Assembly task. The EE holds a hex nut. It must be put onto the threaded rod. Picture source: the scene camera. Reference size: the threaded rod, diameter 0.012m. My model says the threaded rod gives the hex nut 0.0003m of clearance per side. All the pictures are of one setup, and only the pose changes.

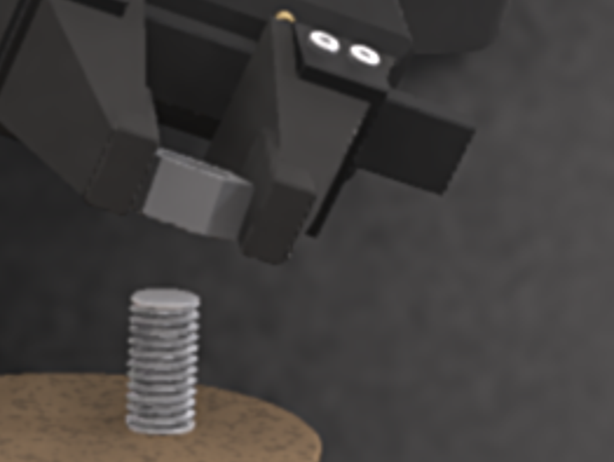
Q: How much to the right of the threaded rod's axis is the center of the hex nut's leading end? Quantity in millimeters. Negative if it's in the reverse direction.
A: 1.3

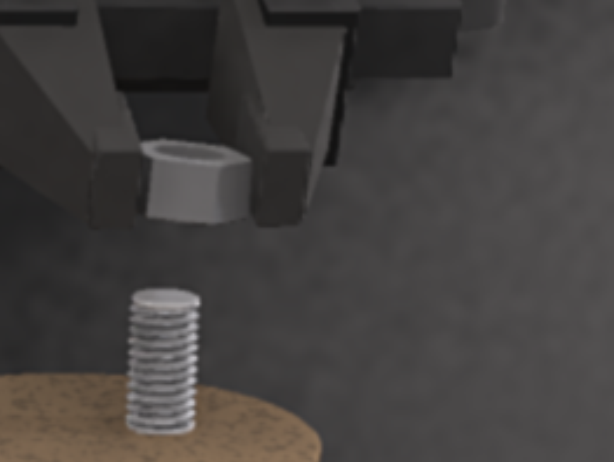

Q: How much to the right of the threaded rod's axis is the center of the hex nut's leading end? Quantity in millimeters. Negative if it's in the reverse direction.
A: 2.5
